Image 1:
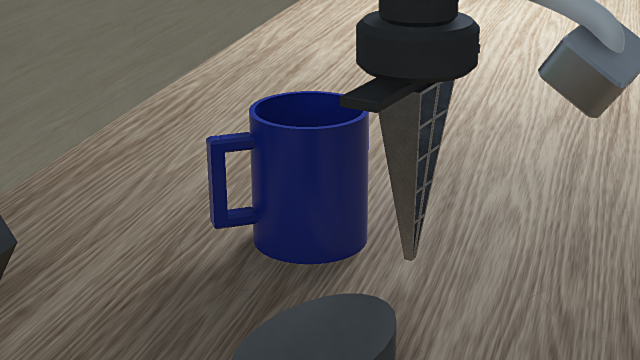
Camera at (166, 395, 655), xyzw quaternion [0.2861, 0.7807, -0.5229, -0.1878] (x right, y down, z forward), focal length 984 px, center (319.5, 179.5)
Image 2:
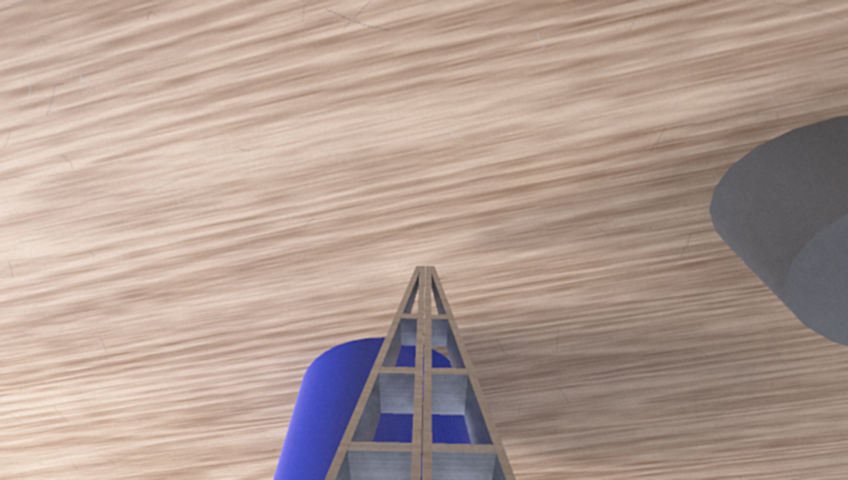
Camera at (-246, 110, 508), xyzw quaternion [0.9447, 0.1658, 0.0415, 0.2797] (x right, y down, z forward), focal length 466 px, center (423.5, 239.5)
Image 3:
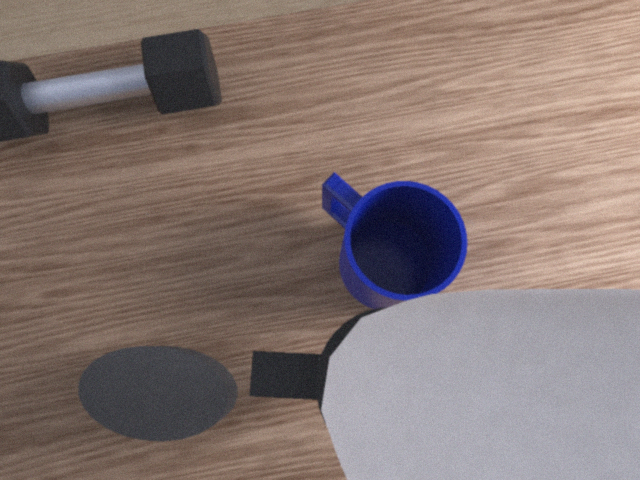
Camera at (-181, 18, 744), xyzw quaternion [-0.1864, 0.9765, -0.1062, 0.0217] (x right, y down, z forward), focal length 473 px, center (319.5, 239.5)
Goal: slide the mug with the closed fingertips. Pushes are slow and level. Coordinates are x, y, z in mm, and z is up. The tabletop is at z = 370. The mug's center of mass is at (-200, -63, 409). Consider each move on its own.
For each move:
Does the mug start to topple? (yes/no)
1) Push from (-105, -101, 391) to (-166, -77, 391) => no
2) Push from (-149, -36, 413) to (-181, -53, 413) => no
